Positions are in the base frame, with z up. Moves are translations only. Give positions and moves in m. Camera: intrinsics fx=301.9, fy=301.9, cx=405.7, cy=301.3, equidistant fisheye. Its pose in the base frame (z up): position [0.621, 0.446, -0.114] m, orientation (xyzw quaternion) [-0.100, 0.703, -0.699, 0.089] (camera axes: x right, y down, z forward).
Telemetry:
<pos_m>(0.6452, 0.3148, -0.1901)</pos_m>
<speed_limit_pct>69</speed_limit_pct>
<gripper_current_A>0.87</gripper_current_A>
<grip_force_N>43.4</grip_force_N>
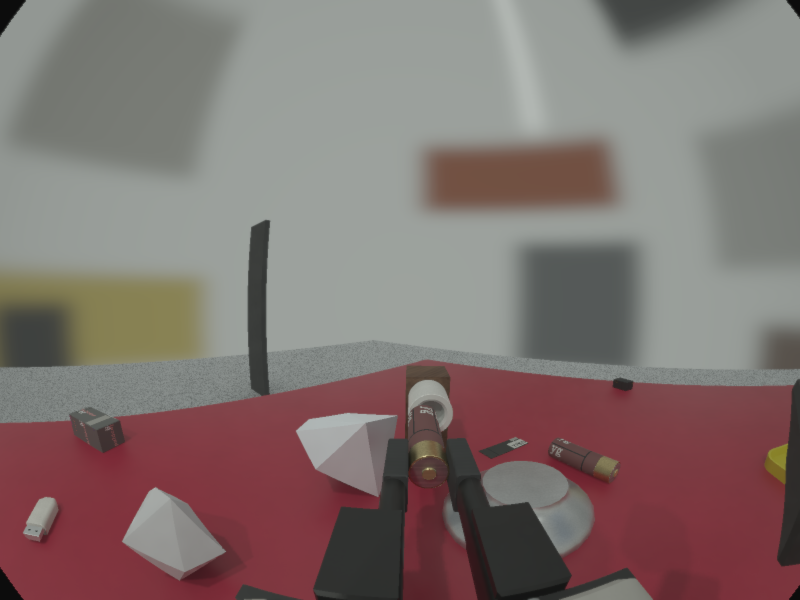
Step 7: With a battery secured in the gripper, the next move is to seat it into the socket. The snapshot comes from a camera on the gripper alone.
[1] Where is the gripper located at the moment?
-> (0.6452, 0.3148, -0.1901)
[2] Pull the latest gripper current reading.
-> 0.87 A
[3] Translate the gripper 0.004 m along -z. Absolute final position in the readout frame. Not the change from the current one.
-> (0.6452, 0.3148, -0.1941)
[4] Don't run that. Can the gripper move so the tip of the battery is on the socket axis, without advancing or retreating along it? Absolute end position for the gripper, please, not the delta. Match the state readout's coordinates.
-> (0.6394, 0.3133, -0.1926)
